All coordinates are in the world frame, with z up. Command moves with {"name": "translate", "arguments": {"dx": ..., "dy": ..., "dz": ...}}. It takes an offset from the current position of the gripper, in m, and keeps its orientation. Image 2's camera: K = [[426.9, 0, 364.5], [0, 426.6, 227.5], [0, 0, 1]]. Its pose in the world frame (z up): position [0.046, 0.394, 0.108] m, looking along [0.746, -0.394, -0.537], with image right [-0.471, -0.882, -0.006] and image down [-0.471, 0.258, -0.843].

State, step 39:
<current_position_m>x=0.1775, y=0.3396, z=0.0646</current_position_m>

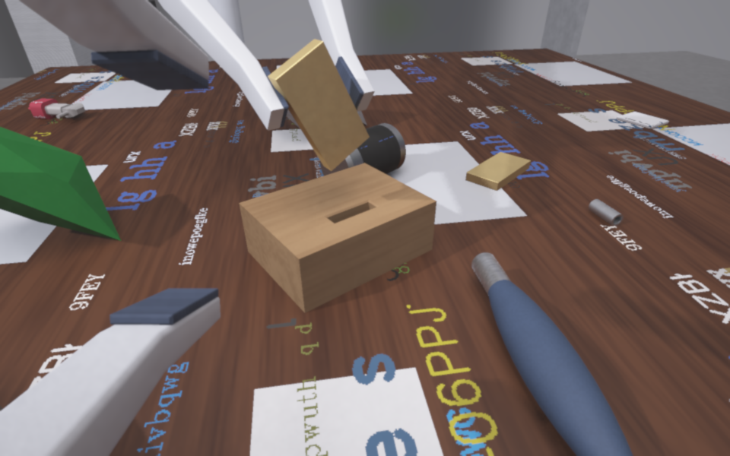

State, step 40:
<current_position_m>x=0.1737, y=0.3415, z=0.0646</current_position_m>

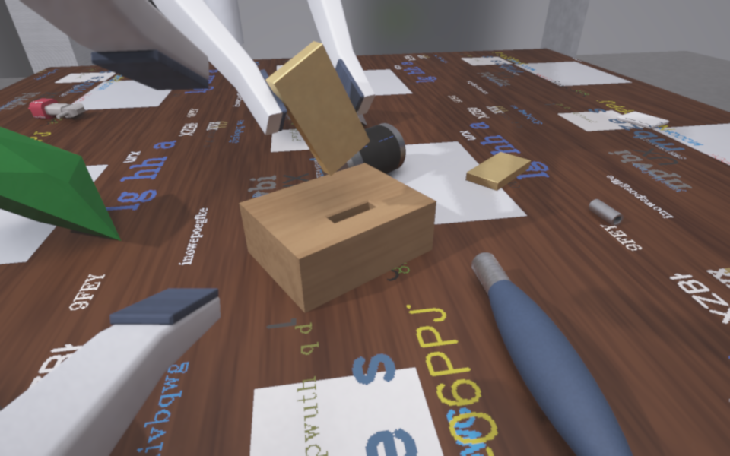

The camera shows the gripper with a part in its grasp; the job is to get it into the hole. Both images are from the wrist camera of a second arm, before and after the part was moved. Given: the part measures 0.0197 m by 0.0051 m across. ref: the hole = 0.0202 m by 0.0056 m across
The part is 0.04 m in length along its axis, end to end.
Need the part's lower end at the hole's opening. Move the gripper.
{"name": "translate", "arguments": {"dx": -0.0024, "dy": -0.0004, "dz": -0.0220}}
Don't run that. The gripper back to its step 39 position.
{"name": "translate", "arguments": {"dx": 0.0038, "dy": -0.0019, "dz": 0.0000}}
